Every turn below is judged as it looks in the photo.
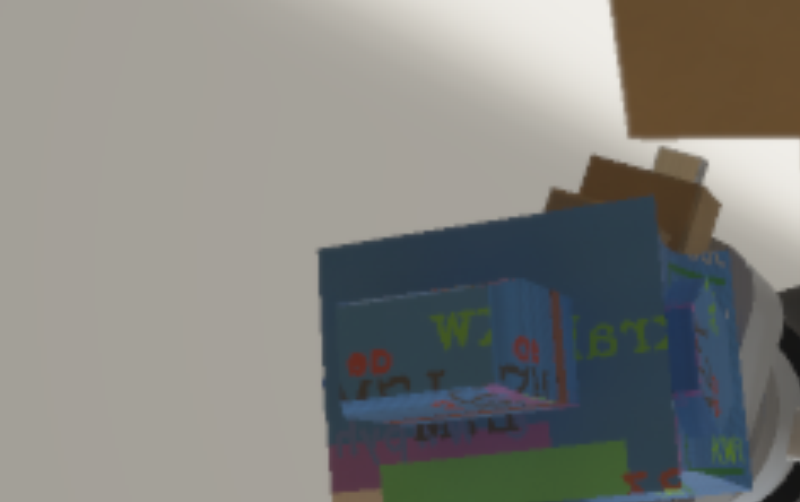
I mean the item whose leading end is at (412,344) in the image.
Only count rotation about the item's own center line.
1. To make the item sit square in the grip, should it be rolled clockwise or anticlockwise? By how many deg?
clockwise, 23 deg
